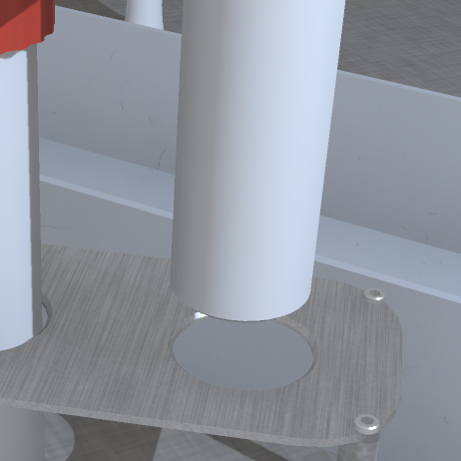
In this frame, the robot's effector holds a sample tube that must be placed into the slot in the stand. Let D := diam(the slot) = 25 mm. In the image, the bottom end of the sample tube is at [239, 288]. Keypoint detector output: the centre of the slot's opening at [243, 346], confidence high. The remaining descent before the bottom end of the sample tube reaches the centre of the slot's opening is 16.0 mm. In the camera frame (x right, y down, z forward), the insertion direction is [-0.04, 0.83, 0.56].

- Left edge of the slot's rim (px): [172, 340]
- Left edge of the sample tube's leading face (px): [177, 283]
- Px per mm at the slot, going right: 5.7
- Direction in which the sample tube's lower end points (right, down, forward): [-0.04, 0.83, 0.55]
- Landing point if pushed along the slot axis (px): [233, 368]
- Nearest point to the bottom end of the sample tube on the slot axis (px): [250, 267]
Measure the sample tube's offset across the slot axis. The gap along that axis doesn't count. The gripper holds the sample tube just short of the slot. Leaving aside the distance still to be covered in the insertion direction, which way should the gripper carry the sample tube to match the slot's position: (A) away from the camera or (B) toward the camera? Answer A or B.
A
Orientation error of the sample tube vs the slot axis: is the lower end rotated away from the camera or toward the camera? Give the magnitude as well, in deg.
0 degrees
